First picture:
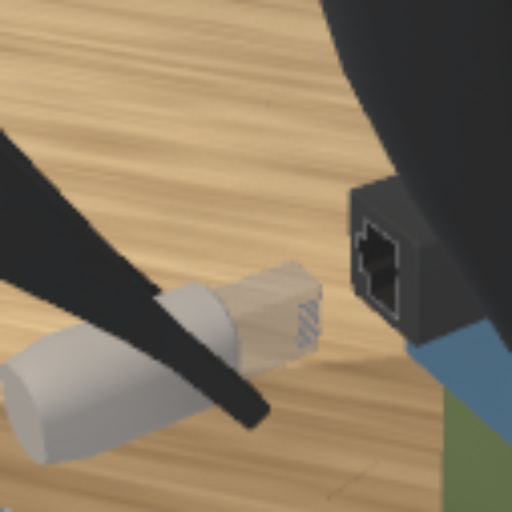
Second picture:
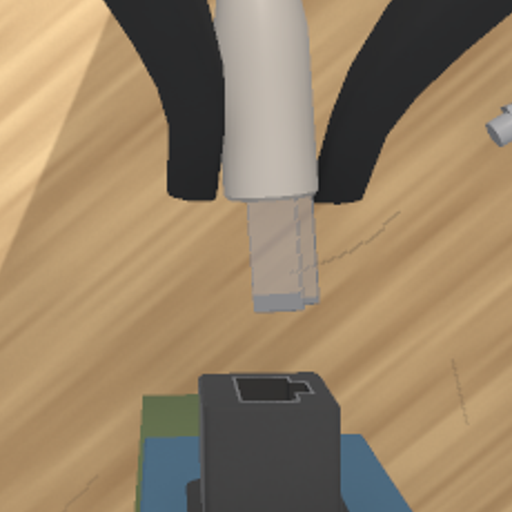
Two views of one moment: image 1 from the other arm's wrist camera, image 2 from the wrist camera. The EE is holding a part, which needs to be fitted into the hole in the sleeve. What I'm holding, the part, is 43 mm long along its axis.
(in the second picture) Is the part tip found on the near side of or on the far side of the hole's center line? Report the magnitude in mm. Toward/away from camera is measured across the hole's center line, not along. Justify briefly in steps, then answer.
The second picture: tip at (278, 302), hole at (265, 388)
The first picture: tip at (307, 305), hole at (382, 270)
Let g be the gap along the axis, d the offset away from the second picture's camera, and s the offset to the right in the second picture
s ≈ 1.9 mm
In the second picture it looks 11.5 mm out along the axis: 0.97 g + 0.25 d = 11.5
In the first picture it looks 0.9 mm across the axis (down is positive): 0.7 d - 0.71 s = 0.9
Solving: g = 11.0 mm, d = 3.2 mm
Answer: far side, 3.2 mm

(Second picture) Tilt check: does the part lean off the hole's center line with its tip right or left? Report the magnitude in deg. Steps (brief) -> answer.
Tip at (278, 302)
30 mm back along its center line: (263, 83)
If it were straight, that would be at (275, 83)
The difference has a component of 12.1 px left
At about 7.45 px/mm, that's 12.1 / 7.45 = 1.6 mm
Its back end leans asin(1.6 / 30) = 3° that way, so its tip points right
Answer: right, 3°

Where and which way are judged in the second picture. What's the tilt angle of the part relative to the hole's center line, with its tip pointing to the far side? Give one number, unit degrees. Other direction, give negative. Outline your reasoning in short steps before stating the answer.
If it were straight, the part would be seen about 80° from end-on
It's seen about 77° from end-on
Its back end leans 80 - 77 = 3° to the near side, so its tip points to the far side
Answer: 3
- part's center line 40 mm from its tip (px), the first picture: (43, 407)
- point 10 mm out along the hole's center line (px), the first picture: (321, 292)
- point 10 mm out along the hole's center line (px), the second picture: (264, 314)
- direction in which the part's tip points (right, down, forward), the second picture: [0.08, 0.99, 0.09]
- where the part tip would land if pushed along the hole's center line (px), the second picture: (279, 382)
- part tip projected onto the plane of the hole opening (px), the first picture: (373, 280)
